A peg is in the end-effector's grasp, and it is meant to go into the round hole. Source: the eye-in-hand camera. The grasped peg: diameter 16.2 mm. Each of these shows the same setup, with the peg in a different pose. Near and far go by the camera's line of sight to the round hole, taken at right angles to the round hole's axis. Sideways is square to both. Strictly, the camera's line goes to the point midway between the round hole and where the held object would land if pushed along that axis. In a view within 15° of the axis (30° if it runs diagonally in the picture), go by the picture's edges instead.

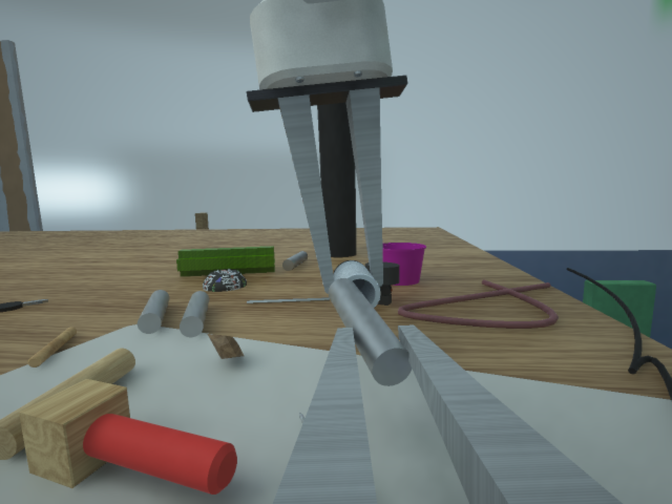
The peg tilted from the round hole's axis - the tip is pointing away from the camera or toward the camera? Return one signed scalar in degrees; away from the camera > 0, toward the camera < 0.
-9
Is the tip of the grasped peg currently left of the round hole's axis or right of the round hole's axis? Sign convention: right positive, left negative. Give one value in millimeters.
-8.2
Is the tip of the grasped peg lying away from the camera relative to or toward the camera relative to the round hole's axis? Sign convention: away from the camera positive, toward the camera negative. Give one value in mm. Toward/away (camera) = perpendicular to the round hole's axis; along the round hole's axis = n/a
-6.6
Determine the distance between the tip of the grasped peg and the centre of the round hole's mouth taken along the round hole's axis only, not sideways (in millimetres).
2.0 mm

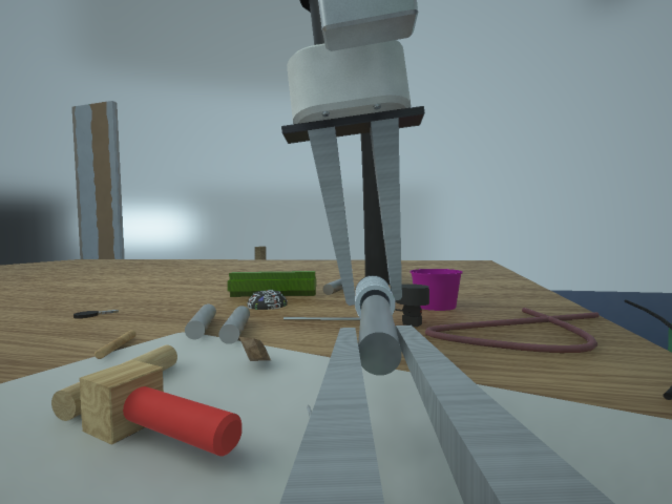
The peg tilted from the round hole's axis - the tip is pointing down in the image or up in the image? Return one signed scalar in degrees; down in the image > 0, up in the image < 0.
1
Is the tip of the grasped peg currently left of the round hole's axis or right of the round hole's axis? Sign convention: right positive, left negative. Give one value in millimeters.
-0.3
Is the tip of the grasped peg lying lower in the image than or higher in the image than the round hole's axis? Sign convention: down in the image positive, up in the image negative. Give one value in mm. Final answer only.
-0.5
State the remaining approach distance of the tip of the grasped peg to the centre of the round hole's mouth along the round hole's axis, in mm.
Hard to tell from nearly end-on: about 2 to 25 mm. A look from the side would help.

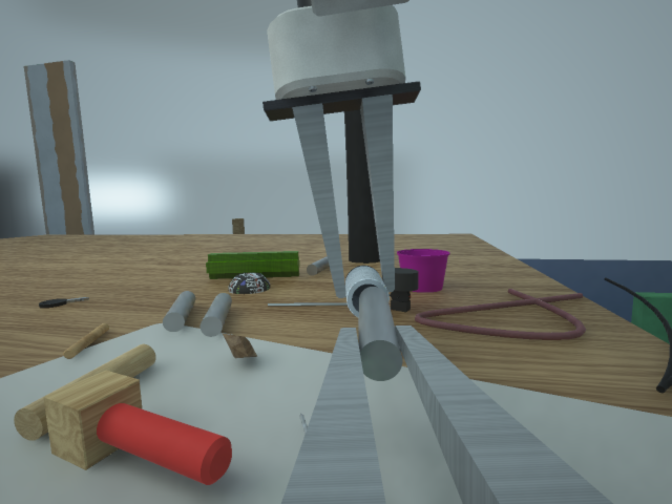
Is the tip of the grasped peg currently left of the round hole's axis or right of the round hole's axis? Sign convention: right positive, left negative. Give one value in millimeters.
2.7
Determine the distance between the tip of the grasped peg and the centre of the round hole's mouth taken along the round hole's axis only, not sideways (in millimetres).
1.9 mm

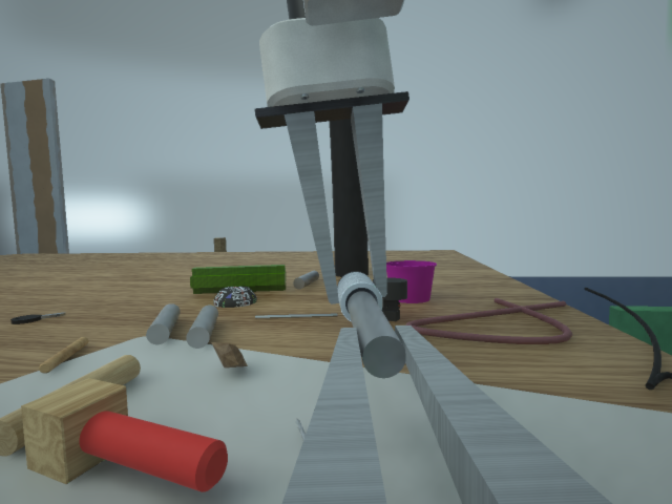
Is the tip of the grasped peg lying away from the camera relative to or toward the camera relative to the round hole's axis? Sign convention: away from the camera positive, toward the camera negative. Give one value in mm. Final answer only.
0.9
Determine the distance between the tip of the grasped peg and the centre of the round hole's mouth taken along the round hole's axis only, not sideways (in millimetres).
0.2 mm
